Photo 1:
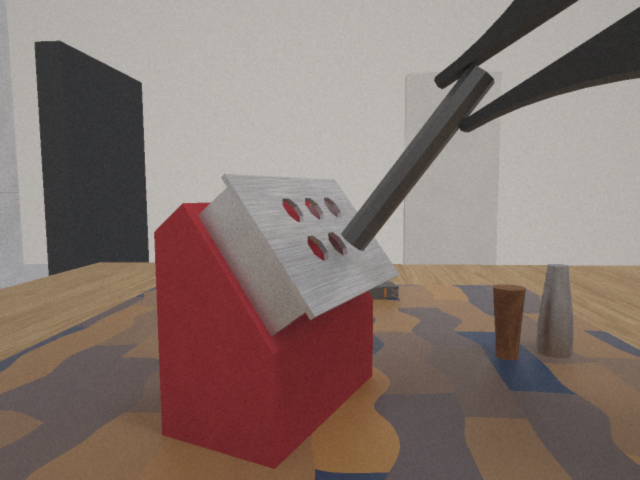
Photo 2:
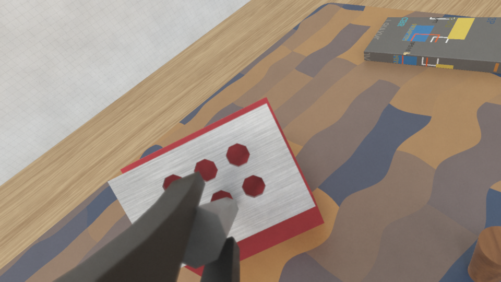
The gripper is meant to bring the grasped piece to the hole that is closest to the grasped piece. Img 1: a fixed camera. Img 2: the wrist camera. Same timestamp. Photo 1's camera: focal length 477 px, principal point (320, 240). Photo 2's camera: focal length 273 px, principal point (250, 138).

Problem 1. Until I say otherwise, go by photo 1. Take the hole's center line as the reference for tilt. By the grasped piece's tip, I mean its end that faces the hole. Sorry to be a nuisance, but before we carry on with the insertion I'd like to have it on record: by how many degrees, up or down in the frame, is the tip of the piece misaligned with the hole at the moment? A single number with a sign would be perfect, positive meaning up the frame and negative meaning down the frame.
-15°

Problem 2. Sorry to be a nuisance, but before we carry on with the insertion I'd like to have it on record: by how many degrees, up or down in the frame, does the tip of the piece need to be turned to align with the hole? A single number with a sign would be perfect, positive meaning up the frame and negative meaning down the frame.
+15°

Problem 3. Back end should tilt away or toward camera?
toward

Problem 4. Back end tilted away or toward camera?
away

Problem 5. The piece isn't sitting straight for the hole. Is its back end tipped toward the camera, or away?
Away

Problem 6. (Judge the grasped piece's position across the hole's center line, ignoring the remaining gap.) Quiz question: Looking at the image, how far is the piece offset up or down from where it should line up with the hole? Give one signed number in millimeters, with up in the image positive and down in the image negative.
-3.6 mm

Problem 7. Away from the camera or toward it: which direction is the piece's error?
Away from the camera.

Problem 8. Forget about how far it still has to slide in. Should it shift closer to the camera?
Yes
